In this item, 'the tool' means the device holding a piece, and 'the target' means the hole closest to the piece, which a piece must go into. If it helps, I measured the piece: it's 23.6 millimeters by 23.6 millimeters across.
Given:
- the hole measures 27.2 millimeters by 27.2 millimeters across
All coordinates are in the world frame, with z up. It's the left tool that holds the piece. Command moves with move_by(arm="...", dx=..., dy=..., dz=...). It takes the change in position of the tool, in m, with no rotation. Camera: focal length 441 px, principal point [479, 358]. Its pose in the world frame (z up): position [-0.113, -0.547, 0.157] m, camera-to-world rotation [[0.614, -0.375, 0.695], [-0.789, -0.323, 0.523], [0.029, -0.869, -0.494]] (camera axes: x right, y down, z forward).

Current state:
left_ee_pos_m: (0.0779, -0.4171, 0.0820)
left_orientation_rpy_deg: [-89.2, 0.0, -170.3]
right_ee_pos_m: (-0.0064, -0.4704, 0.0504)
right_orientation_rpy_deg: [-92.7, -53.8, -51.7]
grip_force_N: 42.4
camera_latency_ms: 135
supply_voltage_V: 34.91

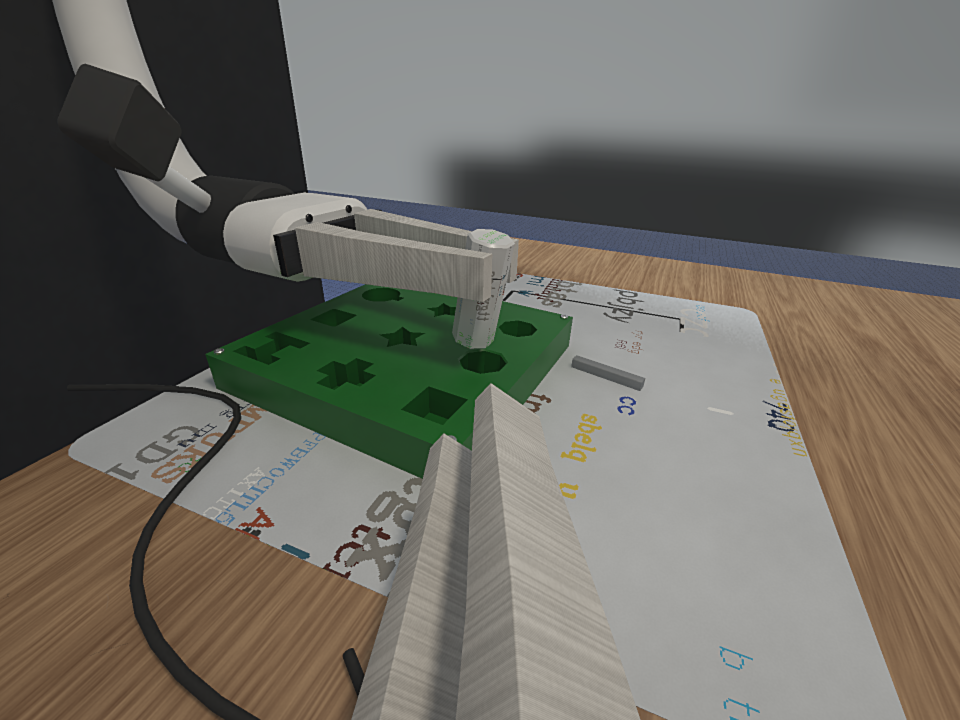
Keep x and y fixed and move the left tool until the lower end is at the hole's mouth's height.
move_by(arm="left", dx=0.0000, dy=0.0000, dz=-0.0145)
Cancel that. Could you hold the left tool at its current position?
move_by(arm="left", dx=0.0000, dy=0.0000, dz=0.0000)
